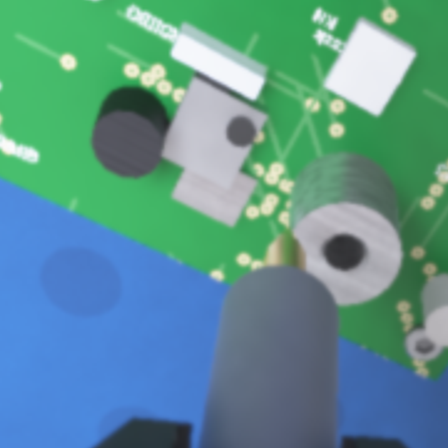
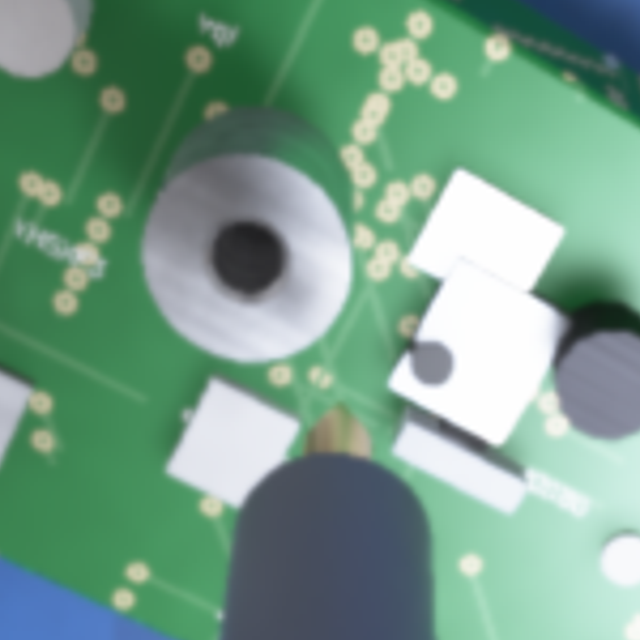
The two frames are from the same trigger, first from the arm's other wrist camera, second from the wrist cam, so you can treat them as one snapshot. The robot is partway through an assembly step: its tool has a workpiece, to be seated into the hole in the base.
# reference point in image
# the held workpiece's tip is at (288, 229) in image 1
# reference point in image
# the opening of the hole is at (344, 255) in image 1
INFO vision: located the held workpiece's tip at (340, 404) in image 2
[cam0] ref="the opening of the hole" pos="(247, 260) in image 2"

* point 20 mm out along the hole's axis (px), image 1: (346, 358)
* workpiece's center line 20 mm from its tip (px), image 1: (279, 328)
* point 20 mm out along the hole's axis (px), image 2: (218, 373)
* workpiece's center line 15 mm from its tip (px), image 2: (334, 516)
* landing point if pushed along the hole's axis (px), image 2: (344, 367)
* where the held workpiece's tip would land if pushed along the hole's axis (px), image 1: (290, 199)
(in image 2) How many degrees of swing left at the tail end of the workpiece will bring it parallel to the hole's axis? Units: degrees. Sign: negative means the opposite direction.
2
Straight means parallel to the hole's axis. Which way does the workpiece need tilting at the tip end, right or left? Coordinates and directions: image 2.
Right
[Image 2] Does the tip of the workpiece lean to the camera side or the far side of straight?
It leans to the camera side, by 3°.
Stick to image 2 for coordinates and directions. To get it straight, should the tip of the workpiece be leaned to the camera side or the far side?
Lean it 3° to the far side.
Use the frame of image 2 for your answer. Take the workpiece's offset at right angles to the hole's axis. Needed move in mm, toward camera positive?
5.6 mm
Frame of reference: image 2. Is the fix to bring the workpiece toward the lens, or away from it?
Toward the lens, 5.6 mm.
